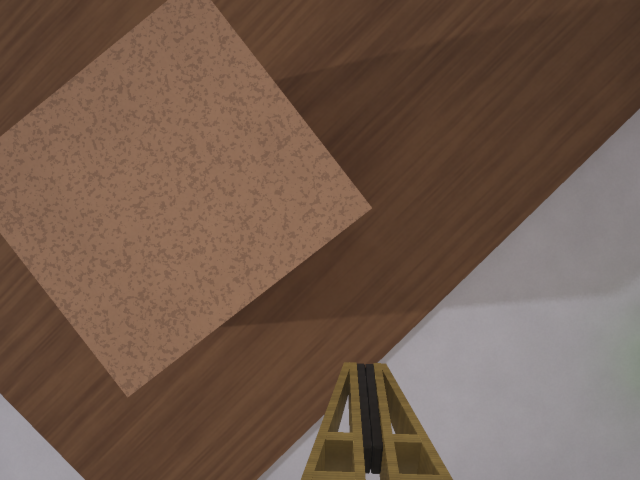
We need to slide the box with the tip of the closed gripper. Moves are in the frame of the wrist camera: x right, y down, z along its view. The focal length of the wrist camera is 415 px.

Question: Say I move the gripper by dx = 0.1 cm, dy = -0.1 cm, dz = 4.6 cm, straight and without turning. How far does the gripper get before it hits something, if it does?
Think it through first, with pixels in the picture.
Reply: Path of the gripper's tip: (364, 375) to (355, 335)
Height above the table: 7.5 cm to 2.9 cm
Nothing is in the way.
Answer: All the way

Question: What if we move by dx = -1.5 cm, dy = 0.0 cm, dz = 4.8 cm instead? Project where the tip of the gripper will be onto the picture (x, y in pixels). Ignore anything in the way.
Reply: (314, 336)

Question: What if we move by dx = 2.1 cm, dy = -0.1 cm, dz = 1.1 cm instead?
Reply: (426, 360)

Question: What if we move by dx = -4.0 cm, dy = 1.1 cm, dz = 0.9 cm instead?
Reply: (232, 401)

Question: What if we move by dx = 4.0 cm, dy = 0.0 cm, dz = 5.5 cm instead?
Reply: (444, 332)

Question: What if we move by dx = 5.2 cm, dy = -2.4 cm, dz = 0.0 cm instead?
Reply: (543, 293)

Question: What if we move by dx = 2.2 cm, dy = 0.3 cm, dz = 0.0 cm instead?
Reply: (439, 385)
